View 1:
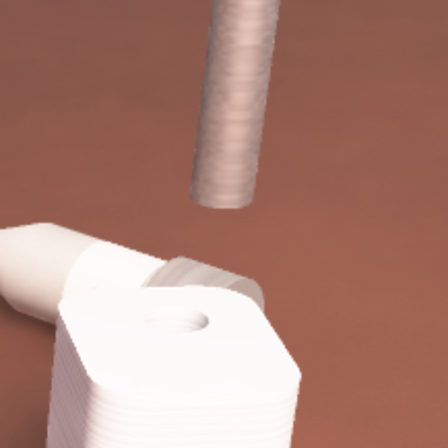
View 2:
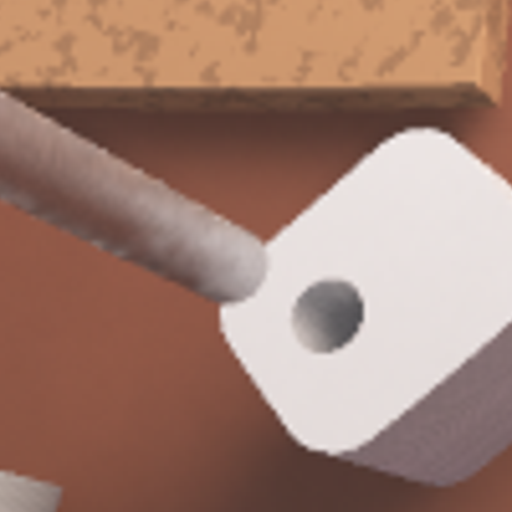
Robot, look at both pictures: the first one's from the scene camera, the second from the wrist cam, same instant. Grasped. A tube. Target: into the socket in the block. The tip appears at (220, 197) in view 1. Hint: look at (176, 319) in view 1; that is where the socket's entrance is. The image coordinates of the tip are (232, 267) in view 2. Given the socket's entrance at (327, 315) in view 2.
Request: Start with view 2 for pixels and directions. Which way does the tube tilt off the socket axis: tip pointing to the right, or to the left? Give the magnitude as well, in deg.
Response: 0°
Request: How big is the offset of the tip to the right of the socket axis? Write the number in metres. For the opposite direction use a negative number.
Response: -0.0038
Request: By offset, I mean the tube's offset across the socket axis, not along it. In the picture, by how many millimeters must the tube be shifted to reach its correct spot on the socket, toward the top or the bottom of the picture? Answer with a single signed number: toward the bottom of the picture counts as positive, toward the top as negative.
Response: +3.5 mm
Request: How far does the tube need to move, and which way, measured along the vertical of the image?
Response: 3.5 mm toward the bottom
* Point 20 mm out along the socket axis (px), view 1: (192, 185)
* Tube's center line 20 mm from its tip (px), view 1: (238, 55)
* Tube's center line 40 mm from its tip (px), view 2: (56, 176)
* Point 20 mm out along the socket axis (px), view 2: (258, 282)
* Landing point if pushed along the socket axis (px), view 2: (293, 297)
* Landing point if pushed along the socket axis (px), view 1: (206, 312)
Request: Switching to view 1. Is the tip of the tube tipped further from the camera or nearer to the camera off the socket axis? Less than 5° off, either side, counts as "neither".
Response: neither
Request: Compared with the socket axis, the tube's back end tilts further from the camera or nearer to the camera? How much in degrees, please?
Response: 0°
